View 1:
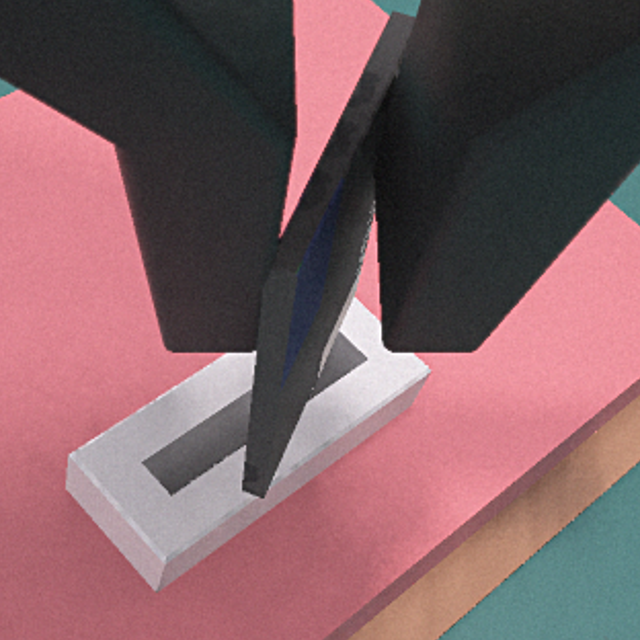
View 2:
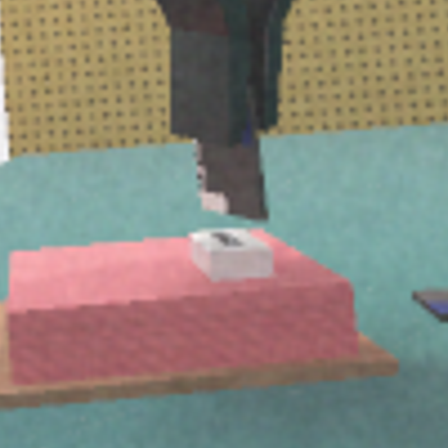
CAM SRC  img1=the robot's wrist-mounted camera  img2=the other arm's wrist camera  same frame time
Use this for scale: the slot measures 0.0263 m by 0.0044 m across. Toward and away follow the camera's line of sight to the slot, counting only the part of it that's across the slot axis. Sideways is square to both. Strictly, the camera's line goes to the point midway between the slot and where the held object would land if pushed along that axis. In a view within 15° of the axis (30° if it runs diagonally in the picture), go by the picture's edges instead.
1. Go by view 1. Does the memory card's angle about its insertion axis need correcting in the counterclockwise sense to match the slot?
No.
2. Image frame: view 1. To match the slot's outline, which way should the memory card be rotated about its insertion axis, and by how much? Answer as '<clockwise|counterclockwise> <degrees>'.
clockwise 26
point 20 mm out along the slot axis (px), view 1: (309, 274)
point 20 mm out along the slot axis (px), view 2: (219, 154)
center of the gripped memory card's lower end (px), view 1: (301, 387)
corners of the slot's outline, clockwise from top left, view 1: (141, 462), (339, 330), (368, 359), (171, 496)
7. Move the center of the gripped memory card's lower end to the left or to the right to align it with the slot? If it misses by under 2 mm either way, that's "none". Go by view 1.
left
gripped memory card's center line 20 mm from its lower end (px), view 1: (327, 249)
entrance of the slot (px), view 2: (227, 238)
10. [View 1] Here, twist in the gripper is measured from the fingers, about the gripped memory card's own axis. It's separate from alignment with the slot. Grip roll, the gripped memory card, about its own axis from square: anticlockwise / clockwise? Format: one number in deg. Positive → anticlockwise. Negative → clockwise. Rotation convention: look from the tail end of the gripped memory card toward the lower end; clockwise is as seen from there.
-24
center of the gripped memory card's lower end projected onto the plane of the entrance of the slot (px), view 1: (288, 418)
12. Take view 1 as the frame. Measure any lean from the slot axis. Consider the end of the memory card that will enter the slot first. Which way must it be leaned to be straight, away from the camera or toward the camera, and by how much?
Toward the camera, 6°
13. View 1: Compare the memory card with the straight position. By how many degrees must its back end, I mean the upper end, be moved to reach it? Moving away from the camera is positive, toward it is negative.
+6°
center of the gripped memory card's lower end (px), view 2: (234, 214)
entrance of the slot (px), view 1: (260, 408)
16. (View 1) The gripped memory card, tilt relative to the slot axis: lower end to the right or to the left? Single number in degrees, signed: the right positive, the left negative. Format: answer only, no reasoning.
+6
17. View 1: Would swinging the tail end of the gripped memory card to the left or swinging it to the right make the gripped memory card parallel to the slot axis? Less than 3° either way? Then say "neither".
right
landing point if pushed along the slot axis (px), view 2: (236, 237)
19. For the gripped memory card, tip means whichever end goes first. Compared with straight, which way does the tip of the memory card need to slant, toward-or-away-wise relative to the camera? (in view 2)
Toward the camera
